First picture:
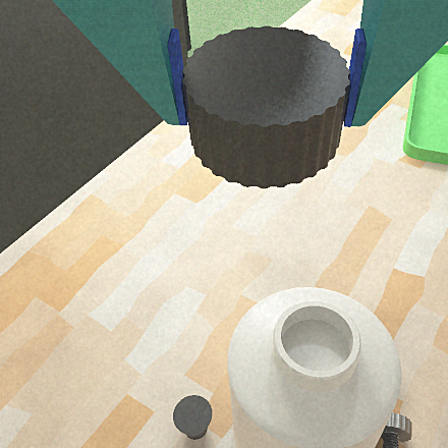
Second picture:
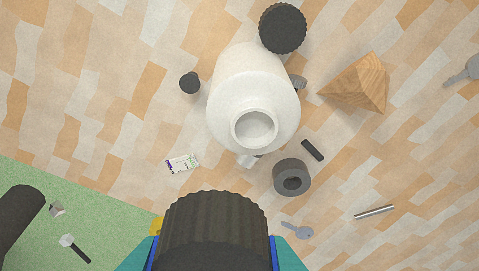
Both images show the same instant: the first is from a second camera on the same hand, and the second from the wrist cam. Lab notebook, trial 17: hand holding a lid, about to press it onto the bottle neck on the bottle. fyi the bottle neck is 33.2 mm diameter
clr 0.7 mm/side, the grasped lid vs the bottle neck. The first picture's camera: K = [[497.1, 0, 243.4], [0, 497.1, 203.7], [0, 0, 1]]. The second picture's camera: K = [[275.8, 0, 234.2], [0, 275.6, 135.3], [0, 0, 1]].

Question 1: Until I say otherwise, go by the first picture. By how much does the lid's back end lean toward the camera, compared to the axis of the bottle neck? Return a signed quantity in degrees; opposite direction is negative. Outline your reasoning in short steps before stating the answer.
Leading end at x=264, y=133
10 mm back along its center line: x=265, y=103
If it were straight, that would be at x=265, y=101
The difference has a component of 1.6 px toward the camera
At about 2.35 px/mm, that's 1.6 / 2.35 = 0.7 mm
Its back end leans asin(0.7 / 10) = 4° that way, so its leading end points away from the camera
Final answer: 4
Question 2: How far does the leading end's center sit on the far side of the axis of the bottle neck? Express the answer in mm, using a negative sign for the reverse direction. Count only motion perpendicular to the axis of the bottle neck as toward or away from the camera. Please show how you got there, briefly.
The first picture: leading end at x=264, y=133, bottle neck at x=316, y=336
The second picture: leading end at x=215, y=225, bottle neck at x=254, y=129
Let g be the gap along the axis, d the offset away from the first picture's camera, and s the offset to the right in the first picture
s ≈ -21.2 mm
In the first picture it looks 48.4 mm out along the axis: 0.5 g + 0.86 d + 0.09 s = 48.4
In the second picture it looks 34.6 mm out along the axis: 0.51 g - 0.84 d + 0.2 s = 34.6
Solving: g = 88.1 mm, d = 7.3 mm
Final answer: 7.3
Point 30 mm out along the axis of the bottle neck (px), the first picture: x=324, y=291
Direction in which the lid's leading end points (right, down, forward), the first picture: [0.02, 0.64, 0.77]
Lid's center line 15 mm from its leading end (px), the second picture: x=213, y=263
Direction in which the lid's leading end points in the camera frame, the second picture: [0.00, -0.58, 0.81]
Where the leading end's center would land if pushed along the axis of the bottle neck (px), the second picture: x=224, y=116
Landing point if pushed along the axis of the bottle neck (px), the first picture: x=263, y=313
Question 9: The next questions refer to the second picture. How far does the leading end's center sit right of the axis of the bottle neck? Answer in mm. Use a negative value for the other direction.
-20.1
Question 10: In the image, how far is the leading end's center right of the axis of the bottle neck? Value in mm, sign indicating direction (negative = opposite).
-20.1
